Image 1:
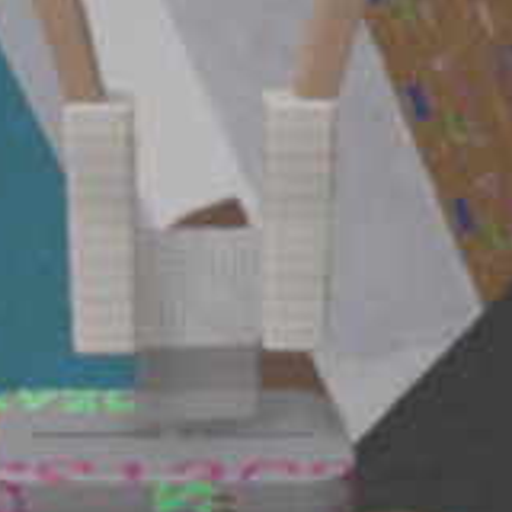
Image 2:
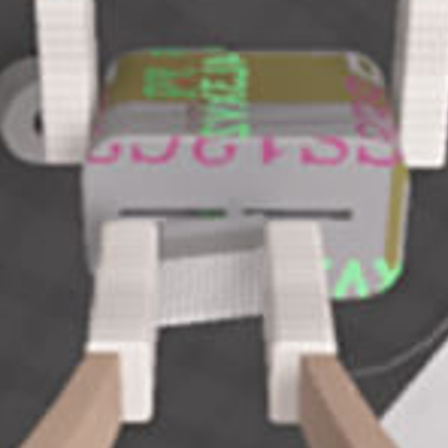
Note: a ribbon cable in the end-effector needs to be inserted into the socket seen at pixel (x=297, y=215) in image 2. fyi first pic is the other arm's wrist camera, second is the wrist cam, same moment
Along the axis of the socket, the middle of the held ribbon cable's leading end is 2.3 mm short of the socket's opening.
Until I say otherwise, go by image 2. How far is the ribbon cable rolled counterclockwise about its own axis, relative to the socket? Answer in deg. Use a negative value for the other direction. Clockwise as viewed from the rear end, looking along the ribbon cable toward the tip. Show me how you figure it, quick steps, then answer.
Across its tip, its midline runs from (163, 227) to (264, 215)
Matched to the socket, that would run from (162, 220) to (264, 222)
So it's rolled about 9° counterclockwise
=> +9

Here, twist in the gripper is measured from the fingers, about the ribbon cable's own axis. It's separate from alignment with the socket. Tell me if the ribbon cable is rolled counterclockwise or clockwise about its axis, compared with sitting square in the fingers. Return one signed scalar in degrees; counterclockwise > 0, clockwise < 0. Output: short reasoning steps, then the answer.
Across its tip, its midline runs from (163, 227) to (264, 215)
Square in the fingers, that would run from (162, 220) to (264, 222)
So it's rolled about 9° counterclockwise
=> +9

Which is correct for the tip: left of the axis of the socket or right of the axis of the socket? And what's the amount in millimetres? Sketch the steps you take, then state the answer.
Tip at (213, 221), socket at (297, 215)
Gap along the axis ≈ 2.3 mm
Pushed straight in, it lands at (213, 214)
Its miss has a component of 83.6 px left
Scale that way ≈ 6.3 px/mm
Offset = 83.6 / 6.3 = 13.3 mm
=> 13.3 mm left

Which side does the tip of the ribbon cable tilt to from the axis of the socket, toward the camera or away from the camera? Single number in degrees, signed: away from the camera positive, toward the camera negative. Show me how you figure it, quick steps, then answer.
Tip at (213, 221)
20 mm back along its center line: (210, 296)
If it were straight, that would be at (211, 287)
The difference has a component of 9.0 px away from the camera
At about 5.93 px/mm, that's 9.0 / 5.93 = 1.5 mm
Its rear end leans asin(1.5 / 20) = 4° that way, so its tip points toward the camera
=> -4
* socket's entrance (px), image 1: (97, 433)
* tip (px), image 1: (196, 417)
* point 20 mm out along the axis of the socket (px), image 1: (93, 289)
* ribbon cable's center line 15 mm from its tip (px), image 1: (198, 307)
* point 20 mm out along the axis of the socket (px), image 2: (303, 280)
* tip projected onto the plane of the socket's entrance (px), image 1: (196, 433)

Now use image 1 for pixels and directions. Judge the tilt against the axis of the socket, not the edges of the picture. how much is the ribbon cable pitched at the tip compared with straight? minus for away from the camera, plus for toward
+4°
